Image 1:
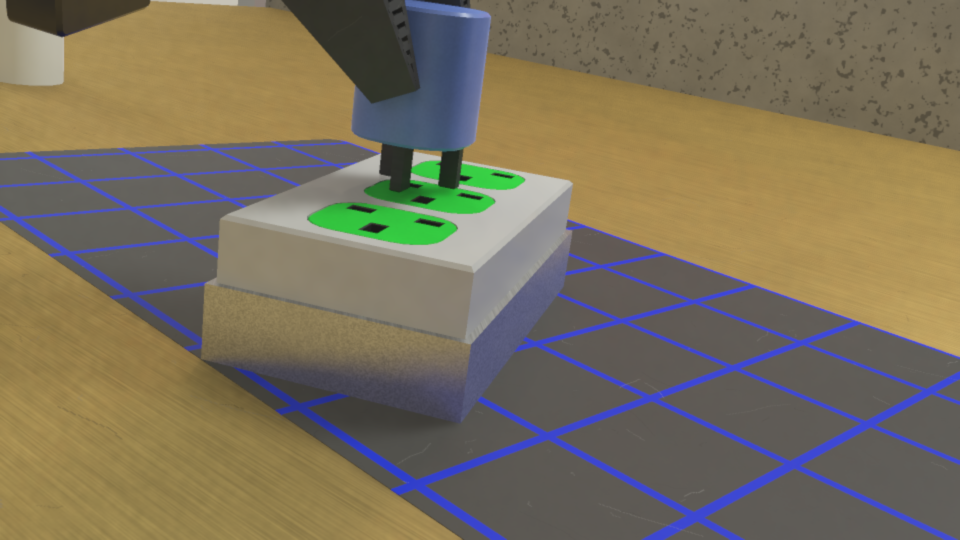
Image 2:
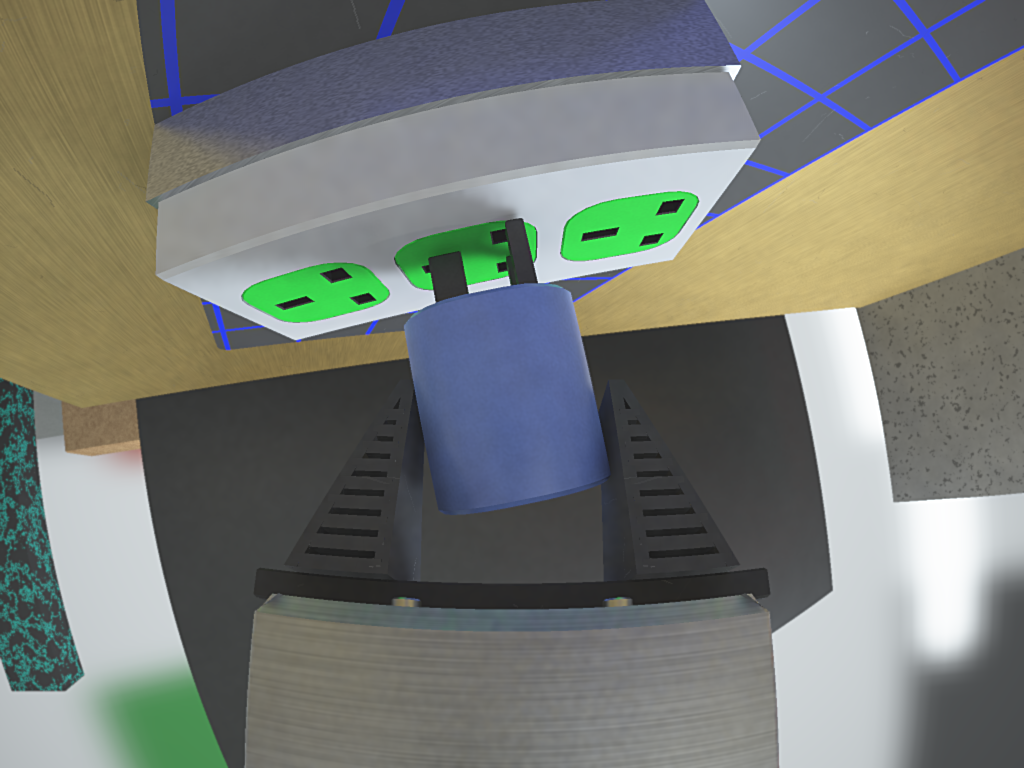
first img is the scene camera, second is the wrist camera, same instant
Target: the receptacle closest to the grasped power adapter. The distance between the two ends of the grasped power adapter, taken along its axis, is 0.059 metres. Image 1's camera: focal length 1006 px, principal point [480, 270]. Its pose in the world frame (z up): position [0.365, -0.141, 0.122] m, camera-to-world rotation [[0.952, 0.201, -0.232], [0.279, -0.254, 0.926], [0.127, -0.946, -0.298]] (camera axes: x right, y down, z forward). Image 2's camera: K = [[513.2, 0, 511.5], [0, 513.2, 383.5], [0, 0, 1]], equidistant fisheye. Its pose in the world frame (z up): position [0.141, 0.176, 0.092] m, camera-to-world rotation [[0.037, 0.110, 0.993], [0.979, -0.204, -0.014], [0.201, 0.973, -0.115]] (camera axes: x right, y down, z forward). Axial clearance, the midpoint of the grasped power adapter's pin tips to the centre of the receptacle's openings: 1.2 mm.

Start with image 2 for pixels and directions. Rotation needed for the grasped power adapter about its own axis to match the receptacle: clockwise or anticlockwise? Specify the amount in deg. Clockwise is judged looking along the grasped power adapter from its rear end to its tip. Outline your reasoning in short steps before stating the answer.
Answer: Across its tip, its midline runs from [428, 259] to [521, 241]
Matched to the receptacle, that would run from [429, 260] to [521, 240]
So it's rolled about 2° clockwise
Answer: 2° anticlockwise

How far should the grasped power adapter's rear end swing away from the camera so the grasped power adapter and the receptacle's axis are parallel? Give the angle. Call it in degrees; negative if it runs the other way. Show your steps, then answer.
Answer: If it were straight, the grasped power adapter would be seen about 68° from end-on
It's seen about 68° from end-on
Its rear end leans 68 - 68 = 0°
Answer: 0

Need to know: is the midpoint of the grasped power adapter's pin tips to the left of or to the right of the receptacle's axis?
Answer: Right

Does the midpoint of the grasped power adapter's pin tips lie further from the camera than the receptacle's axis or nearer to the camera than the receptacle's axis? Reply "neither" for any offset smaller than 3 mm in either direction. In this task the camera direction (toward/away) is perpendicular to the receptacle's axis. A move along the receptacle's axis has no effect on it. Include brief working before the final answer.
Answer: Image 2: tip at [475, 250], receptacle at [470, 259]
Image 1: tip at [408, 186], receptacle at [430, 195]
Let g be the gap along the axis, d the offset away from image 2's camera, and s the offset to the right in image 2
s ≈ 1.7 mm
In image 2 it looks -2.1 mm out along the axis: 0.93 g + 0.36 d = -2.1
In image 1 it looks -7.9 mm across the axis (right is positive): 0.94 d + 0.34 s = -7.9
Solving: g = 1.2 mm, d = -9.0 mm
Answer: Nearer
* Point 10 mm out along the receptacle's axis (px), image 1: [434, 166]
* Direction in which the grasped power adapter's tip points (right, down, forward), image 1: [-0.13, 0.95, 0.30]
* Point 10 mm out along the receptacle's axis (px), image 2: [477, 295]
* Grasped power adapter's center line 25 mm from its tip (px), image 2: [495, 348]
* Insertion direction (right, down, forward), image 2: [-0.20, -0.97, 0.11]
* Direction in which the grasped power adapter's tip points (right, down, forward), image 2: [-0.20, -0.97, 0.11]
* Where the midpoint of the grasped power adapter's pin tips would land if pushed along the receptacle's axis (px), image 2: [474, 245]
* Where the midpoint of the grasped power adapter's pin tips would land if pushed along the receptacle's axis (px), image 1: [407, 189]
